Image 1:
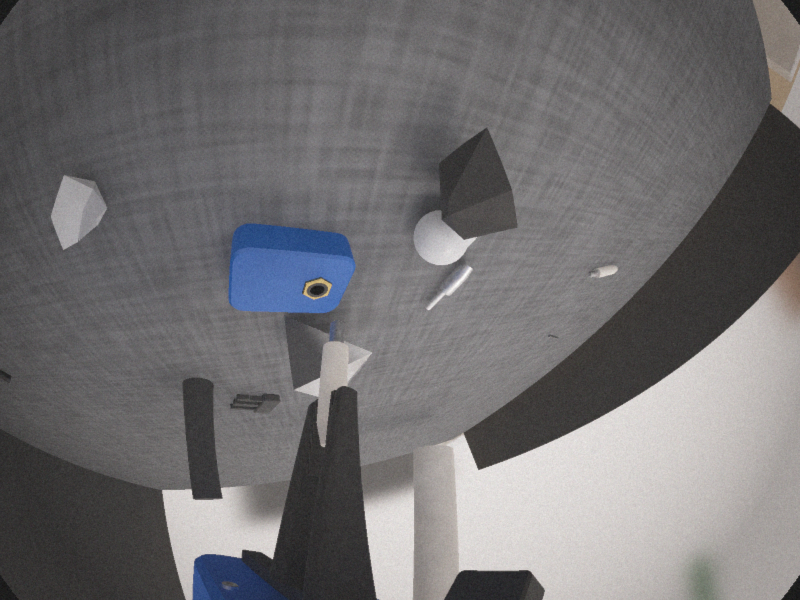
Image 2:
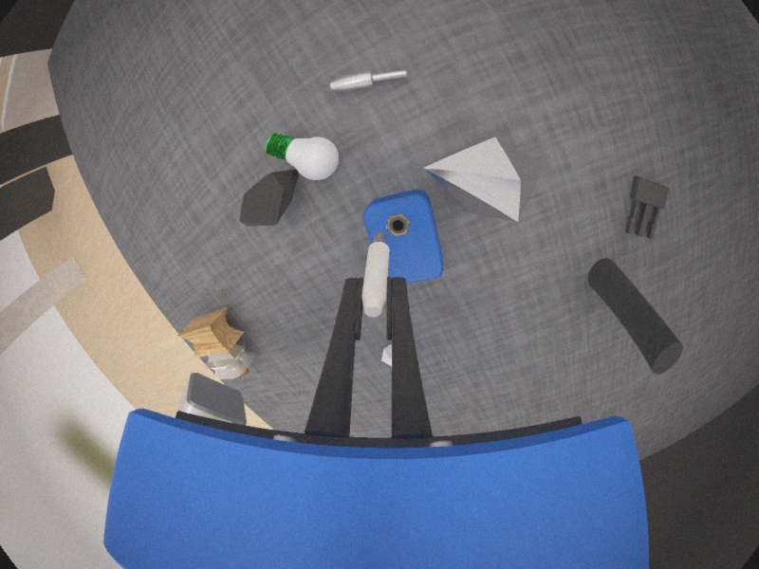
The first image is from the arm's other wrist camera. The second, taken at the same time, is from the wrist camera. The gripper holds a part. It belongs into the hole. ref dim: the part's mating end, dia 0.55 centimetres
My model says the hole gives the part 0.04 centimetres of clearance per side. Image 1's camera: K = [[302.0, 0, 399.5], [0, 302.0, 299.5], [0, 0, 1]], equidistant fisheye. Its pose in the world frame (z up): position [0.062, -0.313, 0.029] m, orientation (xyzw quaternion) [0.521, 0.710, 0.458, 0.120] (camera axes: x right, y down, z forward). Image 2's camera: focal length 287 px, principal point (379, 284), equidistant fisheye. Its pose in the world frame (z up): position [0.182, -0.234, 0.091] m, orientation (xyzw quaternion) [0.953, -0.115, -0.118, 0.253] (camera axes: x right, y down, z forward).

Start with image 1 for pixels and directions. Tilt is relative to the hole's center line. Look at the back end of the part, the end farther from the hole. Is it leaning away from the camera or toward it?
Toward it

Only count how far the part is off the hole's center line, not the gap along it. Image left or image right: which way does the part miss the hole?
Image right

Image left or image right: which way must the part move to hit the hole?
Image left

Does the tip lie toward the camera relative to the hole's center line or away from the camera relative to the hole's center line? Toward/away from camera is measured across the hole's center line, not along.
toward

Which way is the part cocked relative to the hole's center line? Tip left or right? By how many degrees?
15 deg right
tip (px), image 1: (338, 323)
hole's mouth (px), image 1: (317, 290)
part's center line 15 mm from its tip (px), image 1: (335, 358)
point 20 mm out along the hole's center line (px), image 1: (325, 330)
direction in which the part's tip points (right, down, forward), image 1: [-0.06, -0.75, 0.66]
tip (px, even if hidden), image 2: (380, 235)
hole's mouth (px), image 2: (398, 225)
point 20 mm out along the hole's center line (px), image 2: (393, 239)
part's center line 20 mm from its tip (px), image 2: (377, 263)
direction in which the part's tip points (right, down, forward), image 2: [0.06, -0.71, 0.70]
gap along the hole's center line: 20 mm
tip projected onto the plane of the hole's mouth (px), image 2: (386, 221)
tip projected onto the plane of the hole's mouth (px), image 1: (328, 282)

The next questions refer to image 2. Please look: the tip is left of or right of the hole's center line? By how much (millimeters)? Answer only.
6 mm left

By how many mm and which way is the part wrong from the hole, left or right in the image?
6 mm left
